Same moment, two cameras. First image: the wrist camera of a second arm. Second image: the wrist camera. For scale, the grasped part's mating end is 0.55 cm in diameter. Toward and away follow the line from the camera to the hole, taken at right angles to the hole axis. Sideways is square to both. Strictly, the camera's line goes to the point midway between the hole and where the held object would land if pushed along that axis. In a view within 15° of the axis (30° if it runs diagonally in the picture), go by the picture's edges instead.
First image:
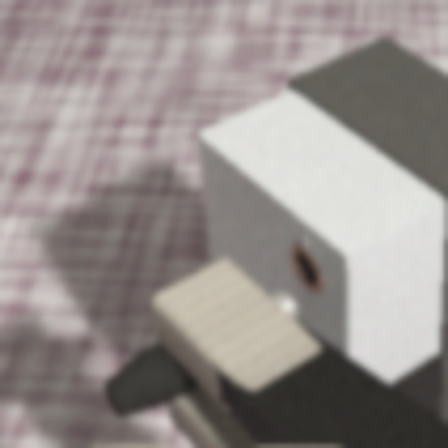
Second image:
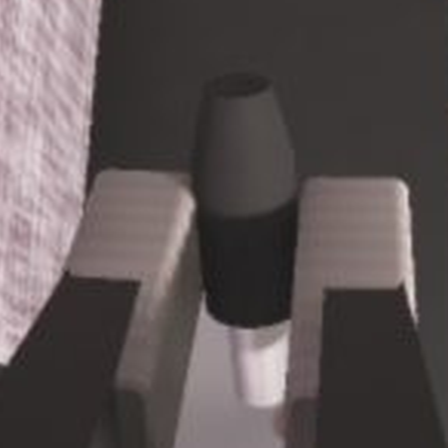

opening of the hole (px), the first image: [306, 269]
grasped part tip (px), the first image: [291, 303]
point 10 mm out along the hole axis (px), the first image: [257, 296]
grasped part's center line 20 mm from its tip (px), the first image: [186, 360]
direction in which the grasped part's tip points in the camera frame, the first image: [0.82, -0.39, 0.41]
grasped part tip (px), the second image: [263, 396]
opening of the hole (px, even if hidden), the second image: [318, 423]
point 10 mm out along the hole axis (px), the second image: [318, 345]
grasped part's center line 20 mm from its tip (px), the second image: [247, 219]
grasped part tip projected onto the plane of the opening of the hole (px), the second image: [263, 422]
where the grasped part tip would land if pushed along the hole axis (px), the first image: [308, 293]

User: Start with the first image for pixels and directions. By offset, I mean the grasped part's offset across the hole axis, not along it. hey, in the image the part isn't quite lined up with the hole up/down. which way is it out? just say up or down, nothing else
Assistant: down

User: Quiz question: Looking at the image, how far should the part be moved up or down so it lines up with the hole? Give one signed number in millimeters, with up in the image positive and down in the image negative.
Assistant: +4 mm

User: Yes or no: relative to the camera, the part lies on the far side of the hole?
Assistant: Yes

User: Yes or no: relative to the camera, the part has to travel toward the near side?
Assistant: Yes

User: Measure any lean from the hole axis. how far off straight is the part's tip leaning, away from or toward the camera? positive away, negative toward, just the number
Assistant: -5°

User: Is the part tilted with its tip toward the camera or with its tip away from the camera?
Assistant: It's tilted 5° with its tip toward the camera.

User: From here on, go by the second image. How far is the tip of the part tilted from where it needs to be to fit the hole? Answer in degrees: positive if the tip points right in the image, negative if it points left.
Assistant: +3°

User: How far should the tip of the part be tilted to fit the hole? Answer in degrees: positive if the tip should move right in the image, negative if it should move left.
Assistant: -3°
